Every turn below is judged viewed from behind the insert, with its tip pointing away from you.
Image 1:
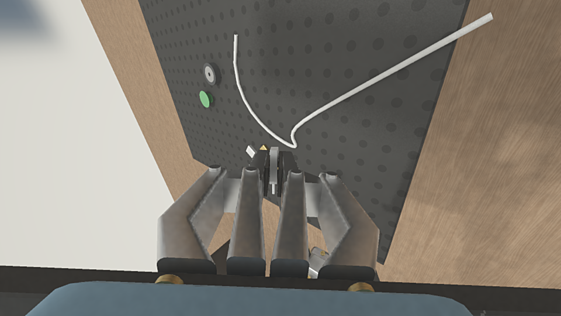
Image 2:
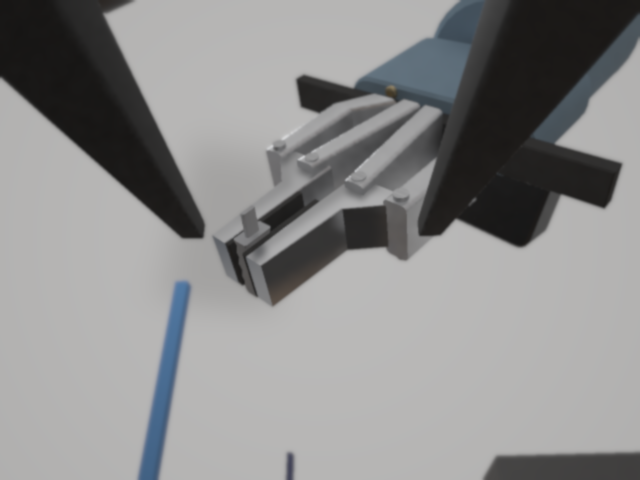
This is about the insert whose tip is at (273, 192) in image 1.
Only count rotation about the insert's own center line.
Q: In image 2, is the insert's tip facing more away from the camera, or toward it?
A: toward
